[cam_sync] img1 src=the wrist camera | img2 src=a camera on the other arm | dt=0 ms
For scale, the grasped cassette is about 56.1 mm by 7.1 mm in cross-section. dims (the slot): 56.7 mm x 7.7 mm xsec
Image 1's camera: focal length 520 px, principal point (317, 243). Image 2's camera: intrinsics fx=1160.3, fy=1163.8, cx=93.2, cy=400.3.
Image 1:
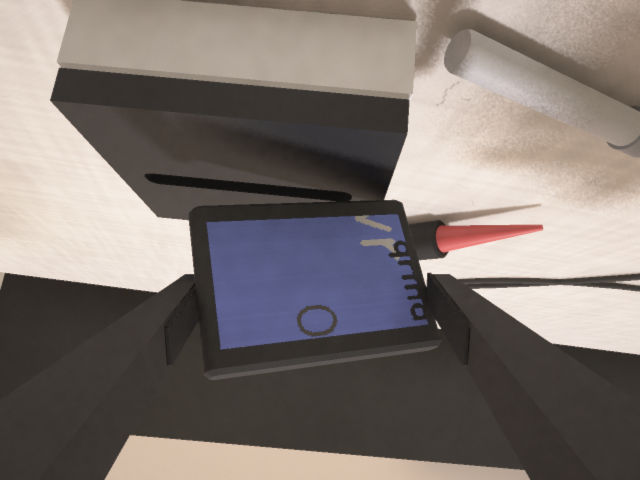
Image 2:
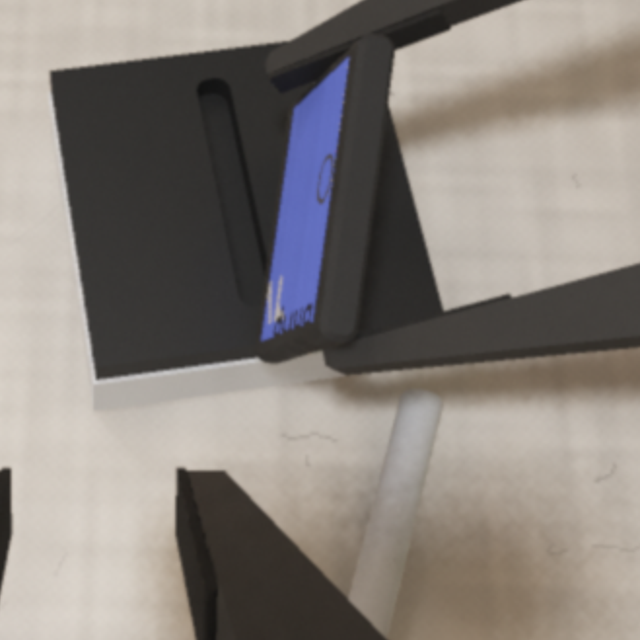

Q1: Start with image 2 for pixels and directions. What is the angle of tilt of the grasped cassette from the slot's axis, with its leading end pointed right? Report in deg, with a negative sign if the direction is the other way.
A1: -13
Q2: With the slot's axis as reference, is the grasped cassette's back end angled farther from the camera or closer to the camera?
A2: Closer
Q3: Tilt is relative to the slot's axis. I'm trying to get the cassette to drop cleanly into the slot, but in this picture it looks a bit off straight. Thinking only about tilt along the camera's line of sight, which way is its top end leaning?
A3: Toward the camera
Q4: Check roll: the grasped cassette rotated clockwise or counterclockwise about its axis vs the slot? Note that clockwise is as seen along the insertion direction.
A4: Clockwise
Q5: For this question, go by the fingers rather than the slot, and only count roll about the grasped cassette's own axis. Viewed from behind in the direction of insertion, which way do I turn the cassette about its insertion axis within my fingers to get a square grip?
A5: Anticlockwise
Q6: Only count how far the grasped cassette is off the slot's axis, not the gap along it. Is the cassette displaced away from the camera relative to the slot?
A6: No
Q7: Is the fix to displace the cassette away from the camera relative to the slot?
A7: Yes
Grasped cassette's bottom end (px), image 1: (301, 207)
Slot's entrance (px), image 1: (248, 187)
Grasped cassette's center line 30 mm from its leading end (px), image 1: (323, 320)
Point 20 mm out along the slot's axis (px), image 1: (237, 258)
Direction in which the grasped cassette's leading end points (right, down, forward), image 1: [-0.18, -0.90, 0.39]
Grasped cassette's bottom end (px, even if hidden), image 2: (286, 232)
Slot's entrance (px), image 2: (234, 188)
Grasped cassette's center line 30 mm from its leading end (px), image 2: (339, 197)
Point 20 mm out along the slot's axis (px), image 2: (245, 138)
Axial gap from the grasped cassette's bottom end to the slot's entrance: 0.0067 m
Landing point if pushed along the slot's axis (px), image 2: (281, 246)
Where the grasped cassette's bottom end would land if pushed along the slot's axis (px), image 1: (304, 182)
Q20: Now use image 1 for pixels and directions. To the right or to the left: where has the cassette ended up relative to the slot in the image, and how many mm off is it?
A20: To the right, 14.4 mm
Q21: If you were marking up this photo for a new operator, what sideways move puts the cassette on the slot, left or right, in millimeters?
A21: Left, 14.4 mm
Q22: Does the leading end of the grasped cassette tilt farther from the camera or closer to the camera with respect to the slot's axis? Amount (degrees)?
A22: Farther, 10°
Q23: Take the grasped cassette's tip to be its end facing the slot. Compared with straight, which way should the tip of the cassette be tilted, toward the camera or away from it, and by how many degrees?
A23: Toward the camera, 10°
